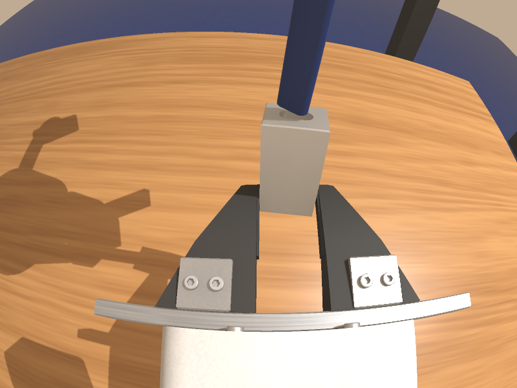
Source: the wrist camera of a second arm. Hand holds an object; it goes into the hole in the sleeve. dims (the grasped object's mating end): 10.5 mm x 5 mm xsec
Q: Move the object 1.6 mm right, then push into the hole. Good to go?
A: Not yet. Tilt the object's rear end 6° left and 5° farther from the camera, pivoting on its tip. Turn it 29° counterclockwise, as seen from its rear end. Then make that move, and guide it straight in.
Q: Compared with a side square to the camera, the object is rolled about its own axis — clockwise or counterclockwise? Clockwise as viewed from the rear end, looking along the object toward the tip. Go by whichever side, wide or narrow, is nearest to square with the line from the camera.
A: Clockwise
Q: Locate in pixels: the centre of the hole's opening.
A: [296, 115]
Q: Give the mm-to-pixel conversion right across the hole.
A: 3.2
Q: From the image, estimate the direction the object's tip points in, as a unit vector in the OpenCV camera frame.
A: [-0.10, 0.61, 0.79]
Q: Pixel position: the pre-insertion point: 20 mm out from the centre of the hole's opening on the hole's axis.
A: [302, 54]
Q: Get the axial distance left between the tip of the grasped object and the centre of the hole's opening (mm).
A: 2.4 mm
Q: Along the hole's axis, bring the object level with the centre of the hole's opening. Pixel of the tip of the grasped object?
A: [291, 114]
